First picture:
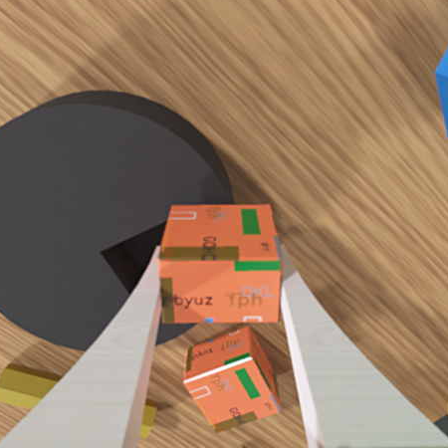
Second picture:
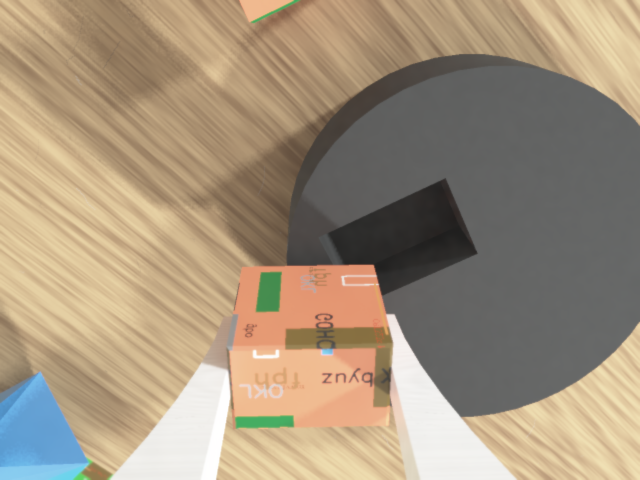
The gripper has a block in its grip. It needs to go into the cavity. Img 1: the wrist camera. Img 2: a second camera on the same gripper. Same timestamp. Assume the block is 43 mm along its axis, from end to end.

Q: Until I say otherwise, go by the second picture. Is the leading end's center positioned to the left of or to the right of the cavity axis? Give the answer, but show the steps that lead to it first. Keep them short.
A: Leading end at (308, 300), cavity at (398, 245)
Gap along the axis ≈ 6.3 mm
Pushed straight in, it lands at (308, 291)
Its miss has a component of 97.3 px to the left
Scale that way ≈ 3.11 px/mm
Offset = 97.3 / 3.11 = 31.3 mm
Answer: left
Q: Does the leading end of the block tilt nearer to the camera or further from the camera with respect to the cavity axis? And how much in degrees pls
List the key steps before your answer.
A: If it were straight, the block would be seen about 30° from end-on
It's seen about 30° from end-on
Its back end leans 30 - 30 = 0°
Answer: 0 degrees
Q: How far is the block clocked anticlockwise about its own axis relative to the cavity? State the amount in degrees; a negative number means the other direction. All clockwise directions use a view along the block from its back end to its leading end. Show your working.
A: Across its leading end, its midline runs from (247, 301) to (369, 299)
Matched to the cavity, that would run from (254, 324) to (363, 275)
So it's rolled about 26° clockwise
Answer: -26
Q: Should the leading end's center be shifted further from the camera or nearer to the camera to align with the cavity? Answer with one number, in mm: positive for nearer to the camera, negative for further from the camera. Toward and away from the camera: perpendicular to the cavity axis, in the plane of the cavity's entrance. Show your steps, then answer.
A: The second picture: leading end at (308, 300), cavity at (398, 245)
The first picture: leading end at (221, 232), cavity at (157, 257)
Let g be the gap along the axis, d the offset away from the second picture's camera, and s the offset to the right in the second picture
s ≈ -31.3 mm
In the second picture it looks 6.5 mm out along the axis: 0.44 g + 0.88 d + 0.18 s = 6.5
In the first picture it looks -16.3 mm out along the axis: 0.53 g - 0.76 d + 0.38 s = -16.3
Solving: g = 6.7 mm, d = 10.5 mm
Answer: 10.5
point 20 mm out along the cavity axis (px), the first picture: (150, 283)
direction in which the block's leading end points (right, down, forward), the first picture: [-0.01, -0.37, 0.93]
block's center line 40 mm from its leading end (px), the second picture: (310, 380)
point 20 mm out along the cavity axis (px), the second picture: (409, 274)
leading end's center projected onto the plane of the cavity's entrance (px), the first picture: (221, 225)
